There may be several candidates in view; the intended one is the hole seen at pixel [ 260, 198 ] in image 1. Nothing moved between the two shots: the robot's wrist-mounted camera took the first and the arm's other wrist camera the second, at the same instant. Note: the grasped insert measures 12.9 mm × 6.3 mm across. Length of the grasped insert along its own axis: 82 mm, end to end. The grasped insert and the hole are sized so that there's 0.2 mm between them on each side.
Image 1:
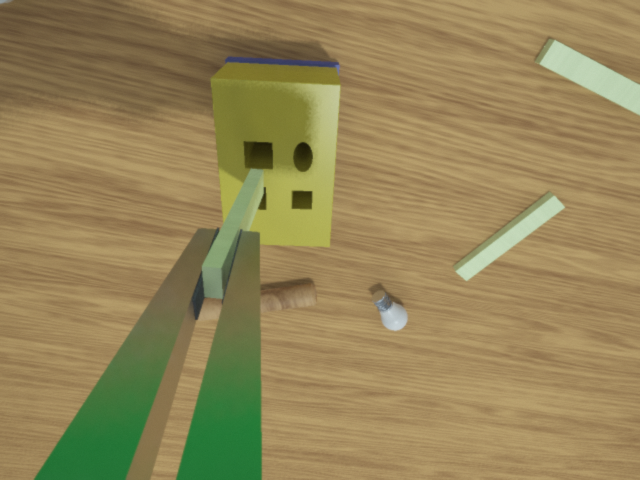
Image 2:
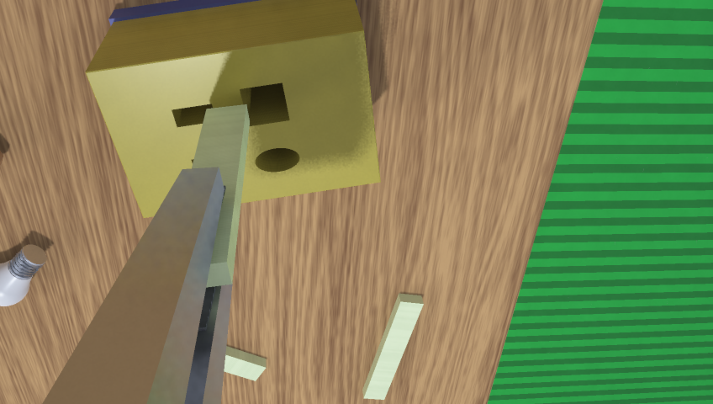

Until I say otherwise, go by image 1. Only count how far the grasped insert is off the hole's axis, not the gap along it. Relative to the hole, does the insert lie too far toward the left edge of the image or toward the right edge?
It lies too far toward the left edge.
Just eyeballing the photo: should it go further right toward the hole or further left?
It should go further right.
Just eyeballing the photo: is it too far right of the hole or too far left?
It's too far left.
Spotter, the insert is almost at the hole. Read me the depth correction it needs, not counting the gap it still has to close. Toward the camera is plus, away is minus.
-11.2 mm
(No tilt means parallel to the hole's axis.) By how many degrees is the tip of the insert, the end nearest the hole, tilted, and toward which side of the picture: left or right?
3° to the right
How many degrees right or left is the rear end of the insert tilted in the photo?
3° left.
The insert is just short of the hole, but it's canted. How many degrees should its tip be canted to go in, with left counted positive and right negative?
+3°
